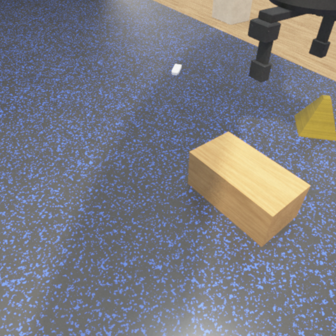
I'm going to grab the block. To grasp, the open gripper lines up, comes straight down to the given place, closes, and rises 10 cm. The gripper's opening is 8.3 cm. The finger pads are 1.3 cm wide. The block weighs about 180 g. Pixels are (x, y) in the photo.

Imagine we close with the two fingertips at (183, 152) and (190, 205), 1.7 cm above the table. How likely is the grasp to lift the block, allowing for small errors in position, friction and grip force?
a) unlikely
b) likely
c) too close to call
a
